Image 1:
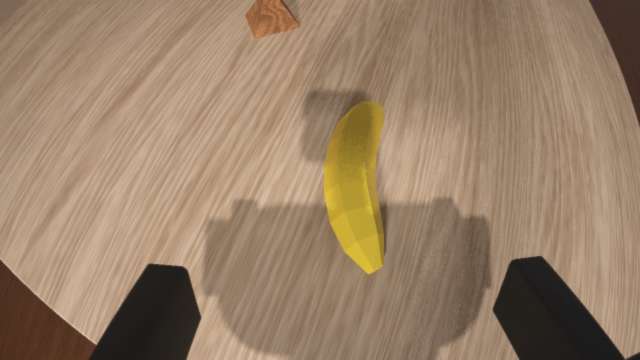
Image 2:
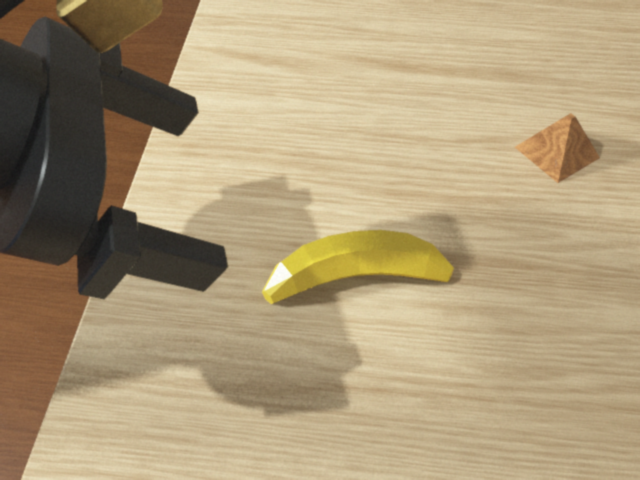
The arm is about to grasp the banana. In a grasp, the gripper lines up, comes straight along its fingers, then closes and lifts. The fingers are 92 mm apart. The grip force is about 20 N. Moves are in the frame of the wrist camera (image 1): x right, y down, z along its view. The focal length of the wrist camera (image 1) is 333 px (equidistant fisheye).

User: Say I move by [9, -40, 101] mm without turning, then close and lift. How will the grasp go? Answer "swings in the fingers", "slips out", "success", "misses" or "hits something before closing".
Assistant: success

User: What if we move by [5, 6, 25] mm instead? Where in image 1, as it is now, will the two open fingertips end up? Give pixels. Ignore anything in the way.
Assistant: [235, 286] and [477, 279]

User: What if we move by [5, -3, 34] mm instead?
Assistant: [239, 258] and [468, 253]

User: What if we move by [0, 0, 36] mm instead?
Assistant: [228, 263] and [456, 259]
